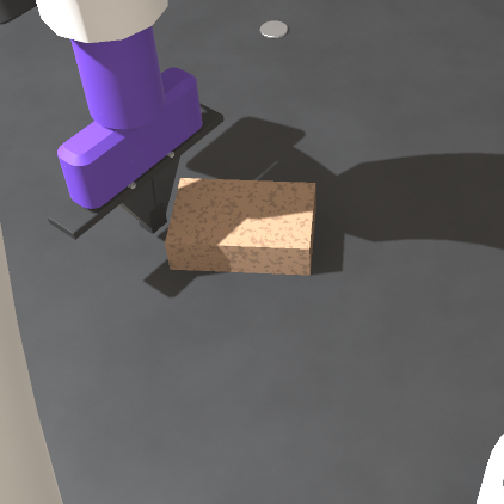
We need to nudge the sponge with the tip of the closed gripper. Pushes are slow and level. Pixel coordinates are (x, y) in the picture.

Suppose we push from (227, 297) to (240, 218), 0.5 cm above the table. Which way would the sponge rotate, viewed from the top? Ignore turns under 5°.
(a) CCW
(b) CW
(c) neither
b
